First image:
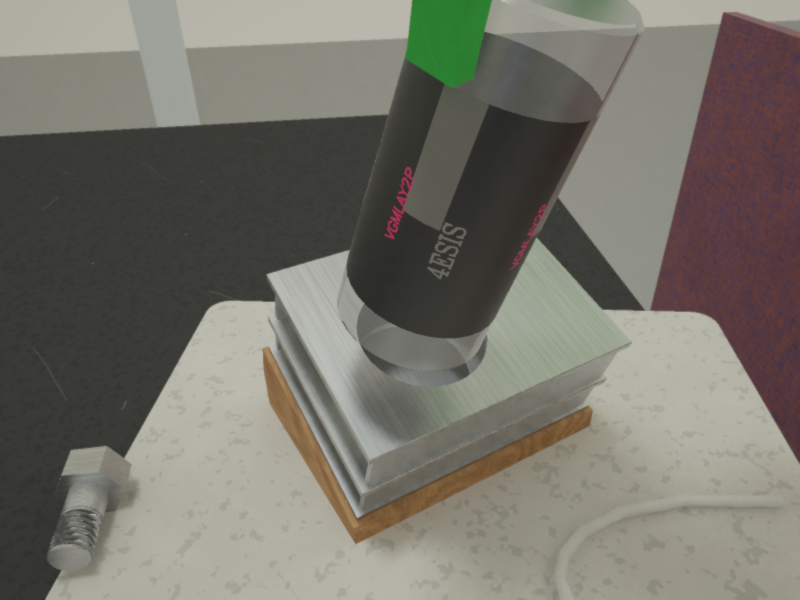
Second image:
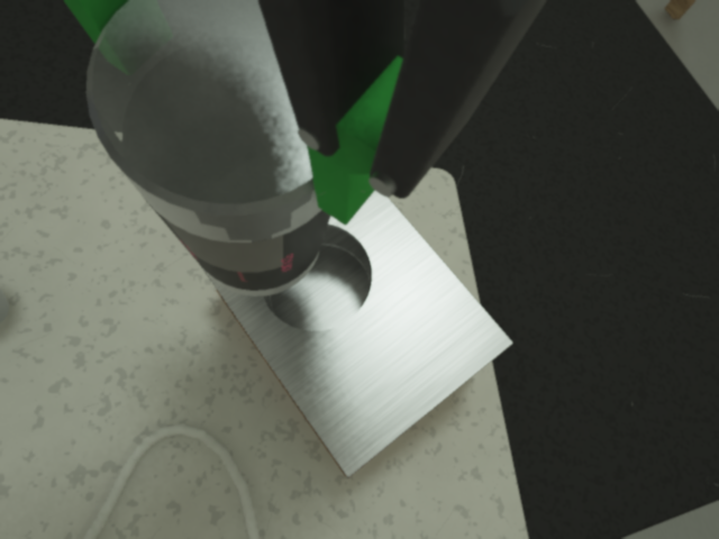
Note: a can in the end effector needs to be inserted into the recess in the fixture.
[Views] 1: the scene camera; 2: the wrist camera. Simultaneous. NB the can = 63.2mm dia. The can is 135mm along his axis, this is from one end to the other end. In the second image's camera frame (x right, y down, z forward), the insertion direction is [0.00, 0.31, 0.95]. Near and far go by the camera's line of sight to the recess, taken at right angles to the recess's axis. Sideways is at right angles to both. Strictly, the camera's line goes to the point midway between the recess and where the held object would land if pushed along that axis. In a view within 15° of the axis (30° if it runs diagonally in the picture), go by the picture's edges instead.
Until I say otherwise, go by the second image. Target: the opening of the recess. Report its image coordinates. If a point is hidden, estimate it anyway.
(316, 274)
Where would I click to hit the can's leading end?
(258, 234)
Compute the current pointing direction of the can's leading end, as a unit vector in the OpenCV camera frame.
[-0.15, 0.19, 0.97]
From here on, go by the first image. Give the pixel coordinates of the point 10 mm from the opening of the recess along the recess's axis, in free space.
(426, 317)
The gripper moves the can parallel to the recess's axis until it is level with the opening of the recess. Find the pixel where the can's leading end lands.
(397, 369)
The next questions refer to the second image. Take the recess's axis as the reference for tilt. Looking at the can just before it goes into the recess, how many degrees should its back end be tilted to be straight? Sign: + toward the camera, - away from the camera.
-10°
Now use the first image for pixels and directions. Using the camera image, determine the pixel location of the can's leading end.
(409, 316)
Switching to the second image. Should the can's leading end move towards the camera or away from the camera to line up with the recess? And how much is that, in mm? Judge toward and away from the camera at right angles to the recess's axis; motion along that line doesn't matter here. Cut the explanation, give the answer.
Towards, 19 mm
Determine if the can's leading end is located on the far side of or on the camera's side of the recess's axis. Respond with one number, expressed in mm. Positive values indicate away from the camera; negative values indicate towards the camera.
+19
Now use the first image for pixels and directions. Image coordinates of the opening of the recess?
(422, 330)
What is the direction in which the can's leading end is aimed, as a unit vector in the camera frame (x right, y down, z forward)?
[-0.27, 0.72, 0.64]
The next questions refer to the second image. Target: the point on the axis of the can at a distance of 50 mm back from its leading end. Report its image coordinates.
(252, 201)
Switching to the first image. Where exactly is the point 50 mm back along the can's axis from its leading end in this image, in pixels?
(447, 220)
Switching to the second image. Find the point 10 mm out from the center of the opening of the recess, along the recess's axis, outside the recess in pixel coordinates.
(314, 269)
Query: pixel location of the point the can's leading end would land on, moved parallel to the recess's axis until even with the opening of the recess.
(272, 259)
